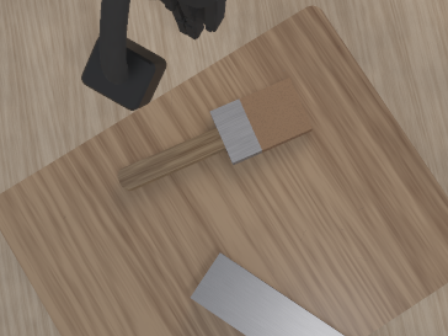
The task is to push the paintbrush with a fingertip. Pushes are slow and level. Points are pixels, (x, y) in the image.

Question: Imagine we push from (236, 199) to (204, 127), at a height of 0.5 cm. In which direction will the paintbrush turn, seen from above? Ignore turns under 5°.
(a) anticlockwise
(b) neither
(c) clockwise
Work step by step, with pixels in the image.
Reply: In the image, it goes mostly up.
The center of mass is at (227, 136).
The push's line passes left of the center of mass.
Pushing up, left of the center of mass, turns it clockwise.
Answer: c
